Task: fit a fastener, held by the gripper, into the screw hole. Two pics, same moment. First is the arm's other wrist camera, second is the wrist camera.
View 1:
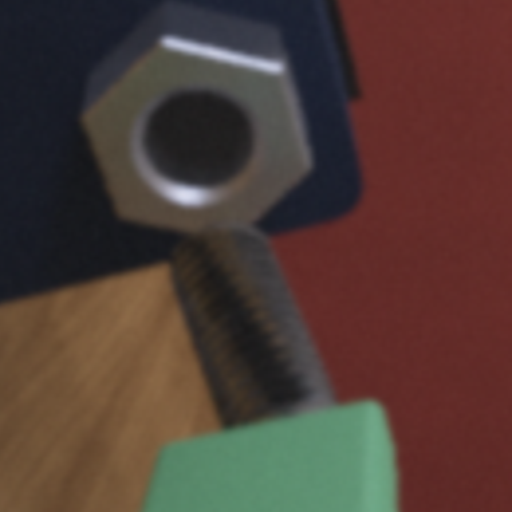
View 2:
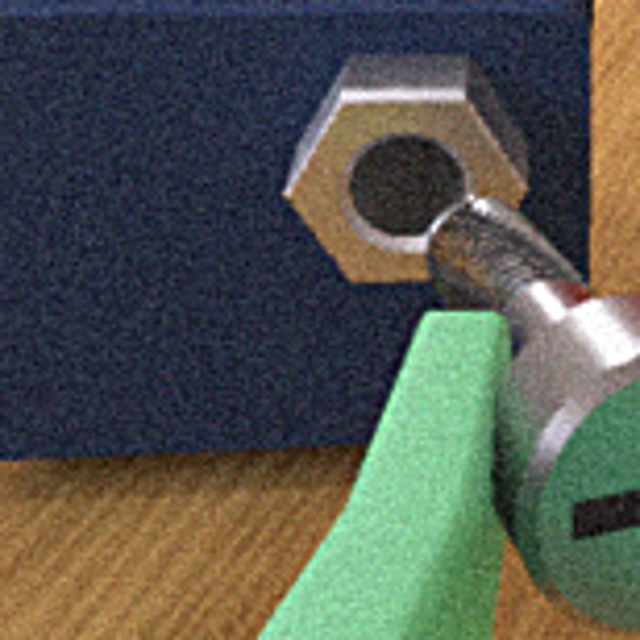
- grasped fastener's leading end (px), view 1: [219, 259]
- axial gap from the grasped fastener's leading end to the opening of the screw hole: 12.6 mm
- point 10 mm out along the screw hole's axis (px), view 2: [400, 237]
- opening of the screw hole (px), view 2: [407, 193]
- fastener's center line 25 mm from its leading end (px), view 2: [544, 332]
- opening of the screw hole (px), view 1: [198, 145]
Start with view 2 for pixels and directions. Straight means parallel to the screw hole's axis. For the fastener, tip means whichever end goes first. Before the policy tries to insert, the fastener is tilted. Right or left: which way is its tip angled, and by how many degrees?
Left, 14 degrees
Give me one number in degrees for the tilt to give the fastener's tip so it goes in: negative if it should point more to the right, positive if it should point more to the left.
-14°
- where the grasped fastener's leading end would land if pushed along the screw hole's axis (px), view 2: [480, 191]
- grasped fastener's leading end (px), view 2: [477, 247]
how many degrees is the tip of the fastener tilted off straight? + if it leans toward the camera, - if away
-13°
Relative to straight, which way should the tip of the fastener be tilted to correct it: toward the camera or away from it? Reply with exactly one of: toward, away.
toward
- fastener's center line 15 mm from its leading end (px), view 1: [256, 354]
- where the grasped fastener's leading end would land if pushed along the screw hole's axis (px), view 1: [218, 204]
